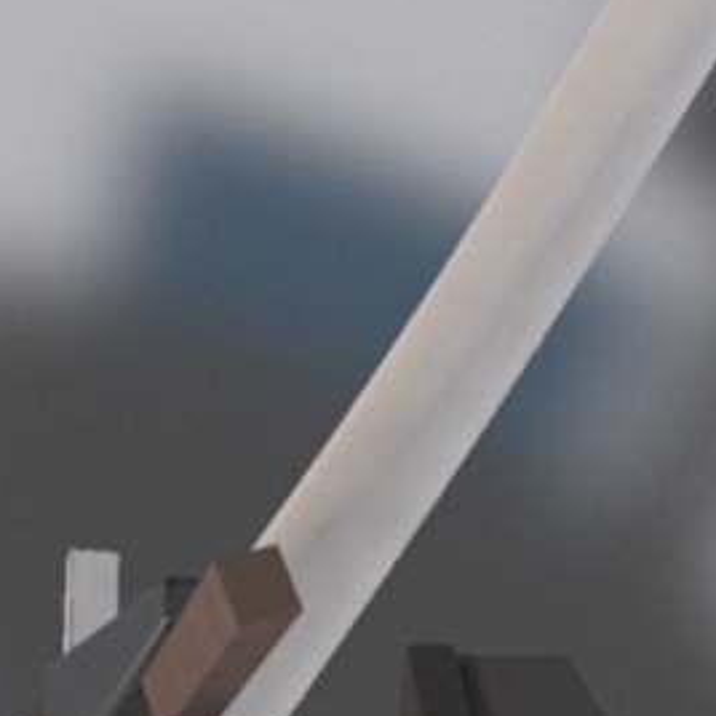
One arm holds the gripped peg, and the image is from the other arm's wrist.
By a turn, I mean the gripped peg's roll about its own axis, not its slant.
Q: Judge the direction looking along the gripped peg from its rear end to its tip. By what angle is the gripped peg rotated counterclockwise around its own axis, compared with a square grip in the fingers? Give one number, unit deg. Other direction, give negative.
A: -19

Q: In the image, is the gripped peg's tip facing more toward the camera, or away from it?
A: toward
